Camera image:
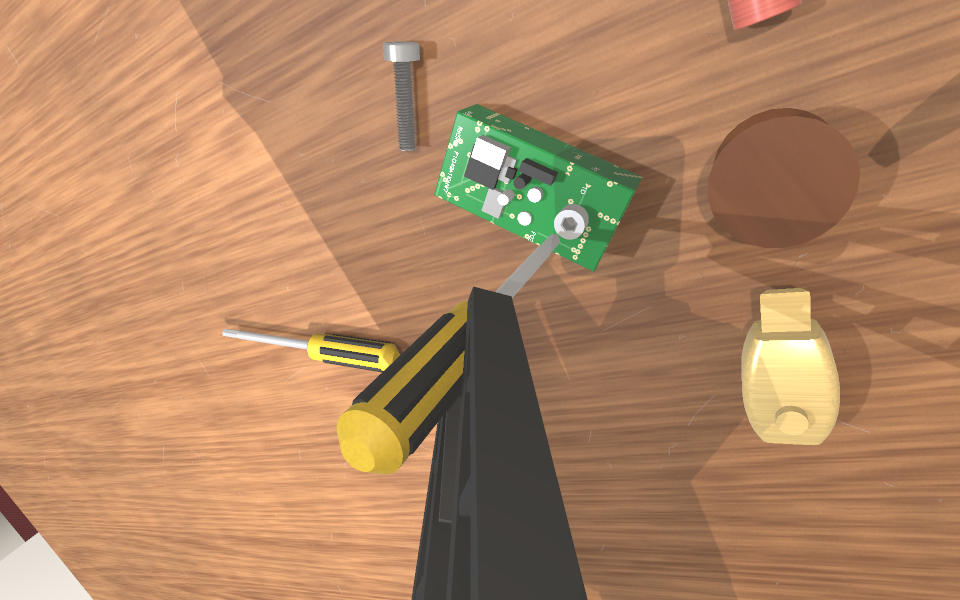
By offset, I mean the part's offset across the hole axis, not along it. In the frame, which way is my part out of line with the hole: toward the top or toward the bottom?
bottom
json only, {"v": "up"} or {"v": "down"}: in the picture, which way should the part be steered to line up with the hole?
{"v": "up"}
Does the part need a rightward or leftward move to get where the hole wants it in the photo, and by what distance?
Rightward, 3.5 mm
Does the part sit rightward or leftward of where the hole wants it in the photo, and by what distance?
Leftward, 3.5 mm
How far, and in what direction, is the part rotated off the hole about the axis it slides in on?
23 degrees clockwise
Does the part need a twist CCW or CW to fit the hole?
It needs a 23° twist CCW.
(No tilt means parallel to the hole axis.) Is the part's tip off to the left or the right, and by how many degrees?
The right, 2°
